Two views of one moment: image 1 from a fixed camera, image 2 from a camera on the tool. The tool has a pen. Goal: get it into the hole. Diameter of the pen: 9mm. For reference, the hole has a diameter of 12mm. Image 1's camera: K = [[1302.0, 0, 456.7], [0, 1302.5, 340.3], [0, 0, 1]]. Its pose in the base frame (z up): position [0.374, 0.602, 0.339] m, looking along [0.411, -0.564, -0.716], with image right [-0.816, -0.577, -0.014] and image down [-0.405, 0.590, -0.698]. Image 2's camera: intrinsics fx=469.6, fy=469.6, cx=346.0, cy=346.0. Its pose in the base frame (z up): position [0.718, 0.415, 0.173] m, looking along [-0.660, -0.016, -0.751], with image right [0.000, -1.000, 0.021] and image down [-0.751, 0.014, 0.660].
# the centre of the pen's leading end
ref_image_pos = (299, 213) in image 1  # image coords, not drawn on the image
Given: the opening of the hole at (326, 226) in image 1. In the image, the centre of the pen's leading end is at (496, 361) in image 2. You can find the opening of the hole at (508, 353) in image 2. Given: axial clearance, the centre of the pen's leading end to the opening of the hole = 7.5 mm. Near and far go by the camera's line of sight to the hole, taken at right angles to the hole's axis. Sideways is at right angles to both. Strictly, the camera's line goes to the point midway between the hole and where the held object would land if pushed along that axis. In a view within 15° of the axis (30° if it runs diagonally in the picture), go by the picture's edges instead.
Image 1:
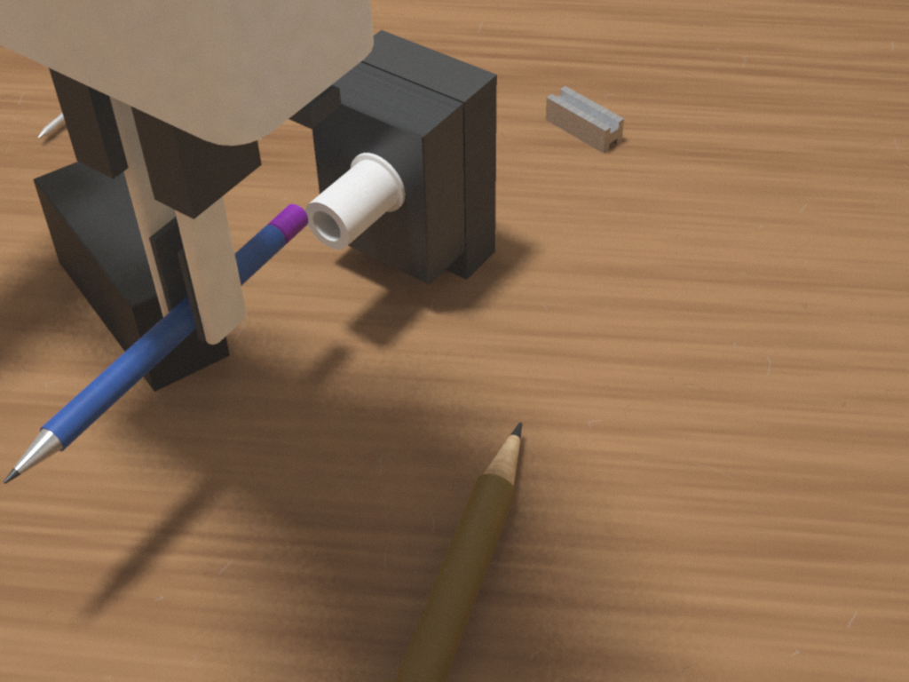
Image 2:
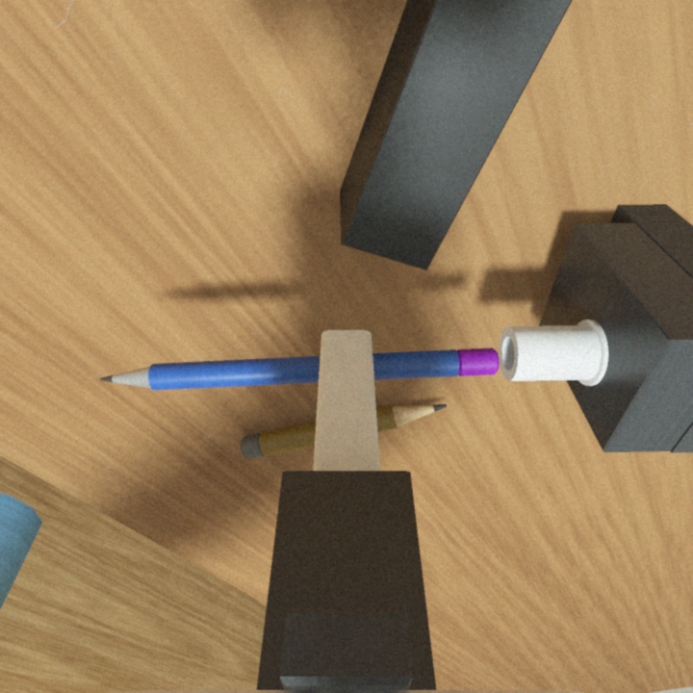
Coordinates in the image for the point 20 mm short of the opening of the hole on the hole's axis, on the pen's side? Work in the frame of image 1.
(288, 258)

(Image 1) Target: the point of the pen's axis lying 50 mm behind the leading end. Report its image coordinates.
(201, 303)

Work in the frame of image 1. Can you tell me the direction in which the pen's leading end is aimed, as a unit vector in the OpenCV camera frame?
[0.54, -0.61, 0.58]

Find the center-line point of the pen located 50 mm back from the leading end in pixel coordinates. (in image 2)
(345, 368)

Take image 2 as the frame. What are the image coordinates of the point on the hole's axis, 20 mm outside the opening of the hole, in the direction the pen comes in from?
(451, 354)

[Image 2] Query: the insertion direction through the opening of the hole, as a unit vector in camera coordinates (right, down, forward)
[1.00, -0.01, 0.02]

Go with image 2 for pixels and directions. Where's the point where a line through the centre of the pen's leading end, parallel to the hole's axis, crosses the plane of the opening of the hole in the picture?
(518, 360)

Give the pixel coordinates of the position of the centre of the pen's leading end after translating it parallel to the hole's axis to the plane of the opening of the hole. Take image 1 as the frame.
(313, 201)

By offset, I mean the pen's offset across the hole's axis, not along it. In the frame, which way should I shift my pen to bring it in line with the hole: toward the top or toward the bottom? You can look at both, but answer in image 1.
bottom

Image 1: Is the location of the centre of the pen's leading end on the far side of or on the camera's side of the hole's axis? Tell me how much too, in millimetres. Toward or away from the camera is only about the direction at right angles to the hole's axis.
Camera's side, 3.7 mm

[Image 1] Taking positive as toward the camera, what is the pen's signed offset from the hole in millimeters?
+3.7 mm

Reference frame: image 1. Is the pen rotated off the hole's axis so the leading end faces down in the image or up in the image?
Up

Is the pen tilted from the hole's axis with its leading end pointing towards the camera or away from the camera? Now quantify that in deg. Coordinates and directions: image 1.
Away, 1.6 degrees

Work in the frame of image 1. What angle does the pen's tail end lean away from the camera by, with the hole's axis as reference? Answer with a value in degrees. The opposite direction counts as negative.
-1.6
